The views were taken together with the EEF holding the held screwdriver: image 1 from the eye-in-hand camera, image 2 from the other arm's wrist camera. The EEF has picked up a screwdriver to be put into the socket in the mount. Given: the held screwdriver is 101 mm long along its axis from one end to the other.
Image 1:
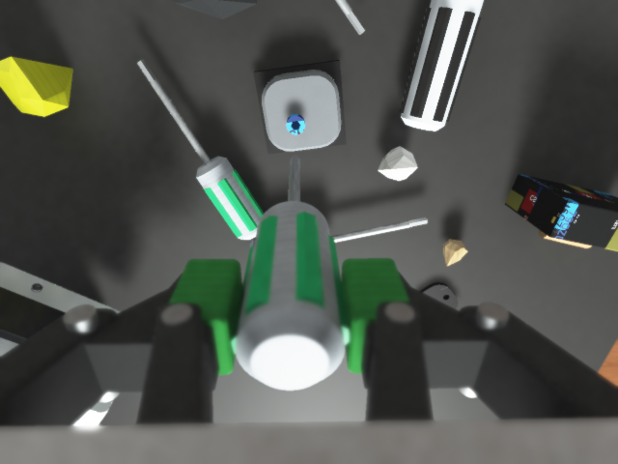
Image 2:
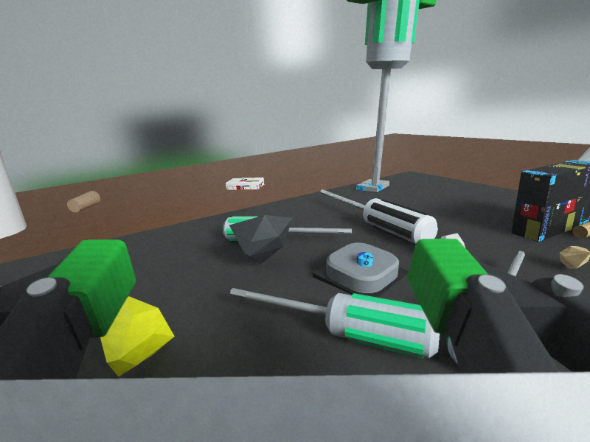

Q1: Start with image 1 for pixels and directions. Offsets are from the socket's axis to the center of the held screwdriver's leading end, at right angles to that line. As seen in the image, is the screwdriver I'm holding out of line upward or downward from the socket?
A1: downward
